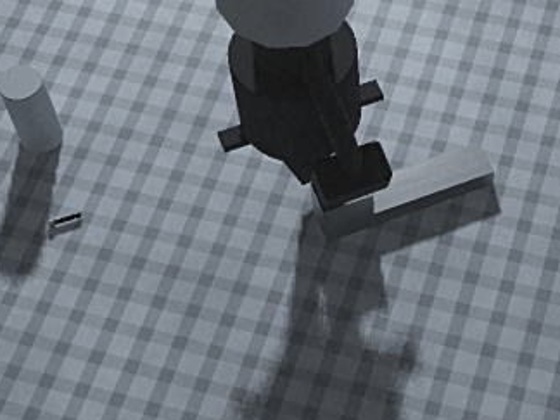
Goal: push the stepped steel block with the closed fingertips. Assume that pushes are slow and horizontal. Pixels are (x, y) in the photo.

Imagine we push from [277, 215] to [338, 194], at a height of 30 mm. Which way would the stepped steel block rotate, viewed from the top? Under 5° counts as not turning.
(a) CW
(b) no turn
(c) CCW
b
